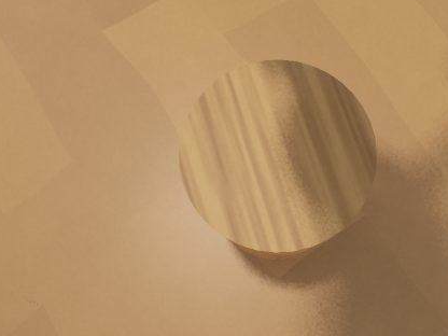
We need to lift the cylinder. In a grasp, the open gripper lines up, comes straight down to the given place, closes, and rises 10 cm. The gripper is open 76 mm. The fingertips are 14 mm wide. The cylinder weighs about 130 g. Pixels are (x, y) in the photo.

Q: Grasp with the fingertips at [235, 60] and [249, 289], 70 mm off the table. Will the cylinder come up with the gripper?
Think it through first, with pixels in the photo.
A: Way in: clear.
The fingers overlap it by 19 mm from their tips.
Width at the pads: 55 mm
Once gripped, the pads press on it about 10° from head-on.
Weight: about 130 g
Center of mass: [276, 180], 11 mm horizontally from the middle of where it's gripped
The pads can hold that.
Answer: Yes.
